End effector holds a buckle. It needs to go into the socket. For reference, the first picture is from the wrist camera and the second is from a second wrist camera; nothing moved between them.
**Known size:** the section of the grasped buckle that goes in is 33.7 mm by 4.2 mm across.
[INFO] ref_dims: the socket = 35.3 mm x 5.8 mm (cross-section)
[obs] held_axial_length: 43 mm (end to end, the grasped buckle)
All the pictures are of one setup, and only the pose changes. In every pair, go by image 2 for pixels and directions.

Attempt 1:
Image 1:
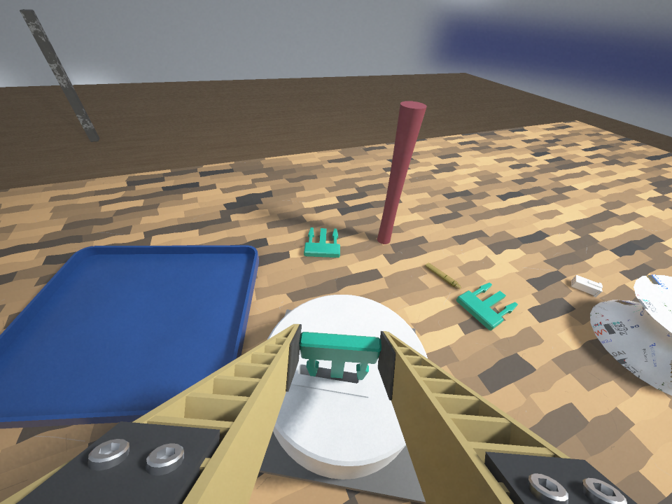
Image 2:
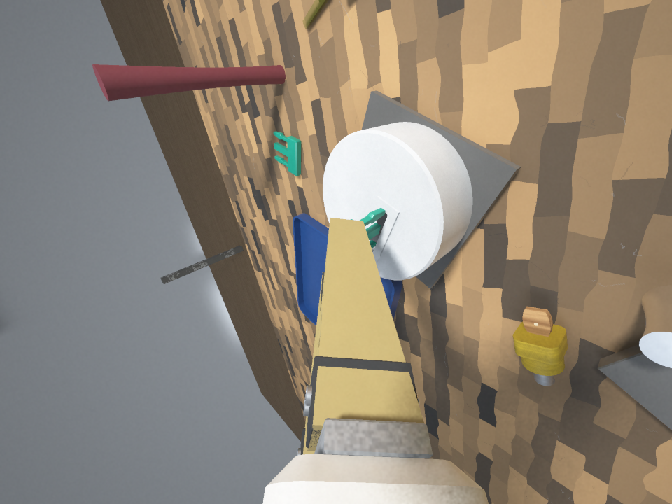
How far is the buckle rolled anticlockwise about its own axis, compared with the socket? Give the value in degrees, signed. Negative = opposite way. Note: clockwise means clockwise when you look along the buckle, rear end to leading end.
5
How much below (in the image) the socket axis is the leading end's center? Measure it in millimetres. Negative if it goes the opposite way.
-2
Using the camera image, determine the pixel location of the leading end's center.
(377,227)

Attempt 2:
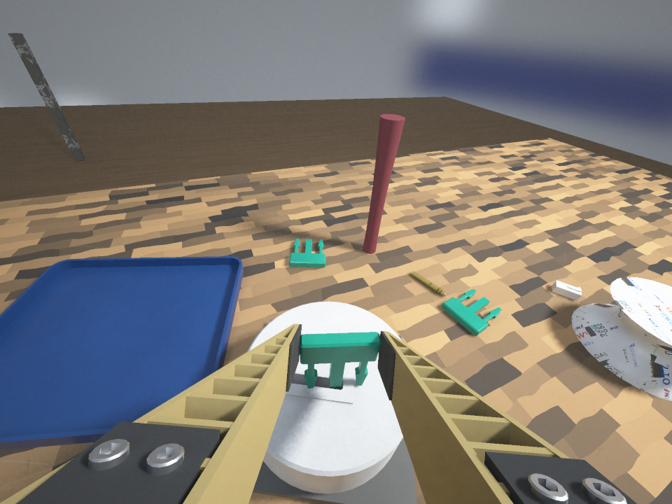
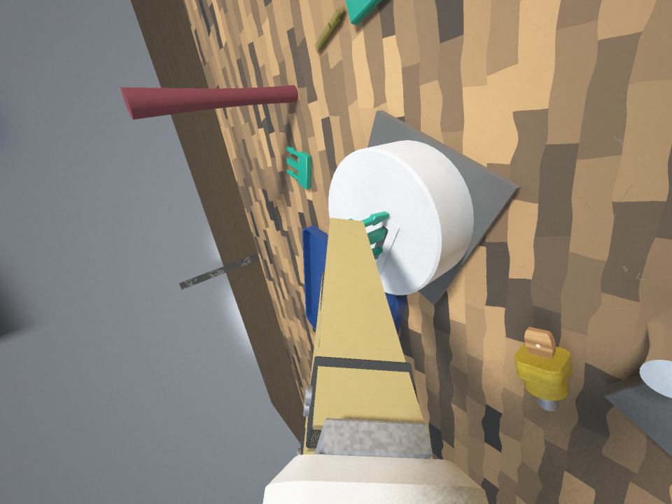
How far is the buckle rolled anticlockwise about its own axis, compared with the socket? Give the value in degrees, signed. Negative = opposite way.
11
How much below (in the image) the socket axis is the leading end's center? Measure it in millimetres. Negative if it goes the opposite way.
-7
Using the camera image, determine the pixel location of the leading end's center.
(383,232)

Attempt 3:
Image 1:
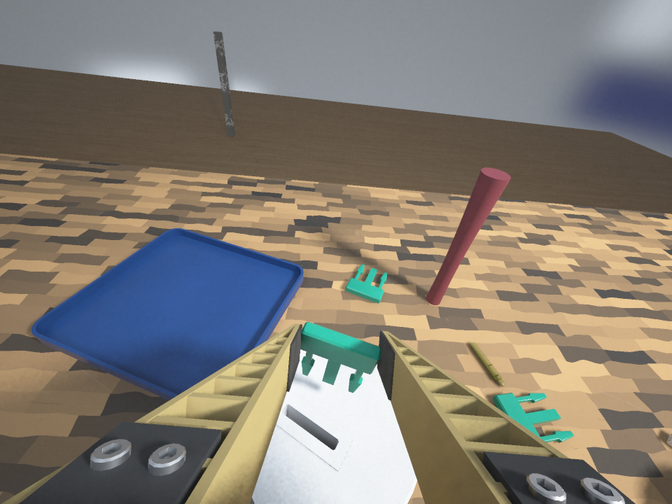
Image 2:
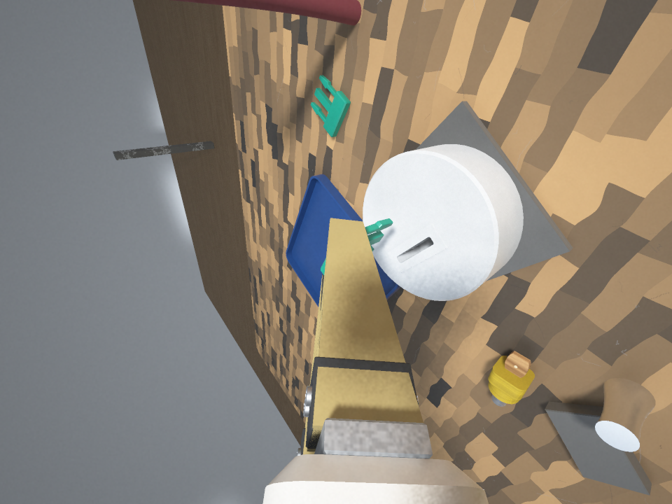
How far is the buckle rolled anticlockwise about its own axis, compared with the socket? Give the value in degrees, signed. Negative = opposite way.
14
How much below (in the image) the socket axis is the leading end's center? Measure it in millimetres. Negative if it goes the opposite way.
-19
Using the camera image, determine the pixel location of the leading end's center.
(380,235)

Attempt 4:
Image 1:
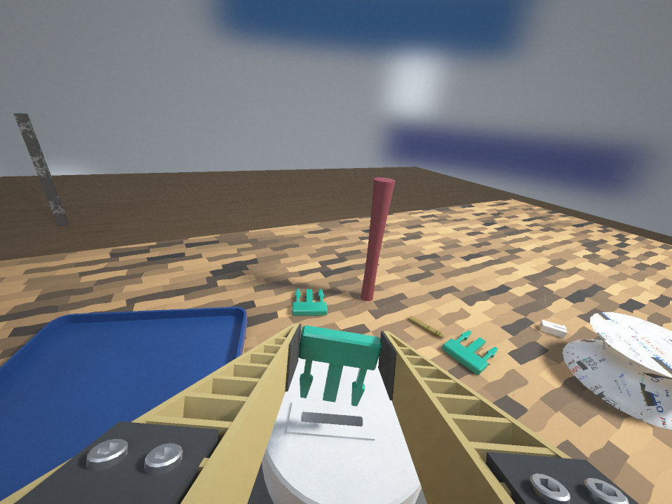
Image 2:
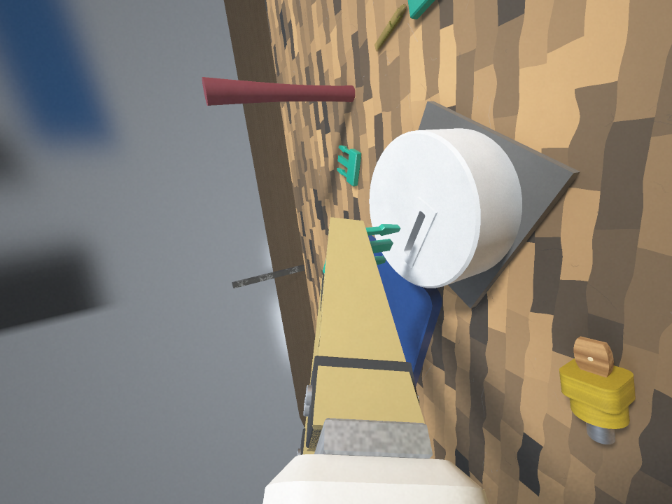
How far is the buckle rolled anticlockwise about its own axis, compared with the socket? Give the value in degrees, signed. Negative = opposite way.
-2
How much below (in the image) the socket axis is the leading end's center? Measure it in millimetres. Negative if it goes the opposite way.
3
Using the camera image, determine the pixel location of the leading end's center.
(390,244)
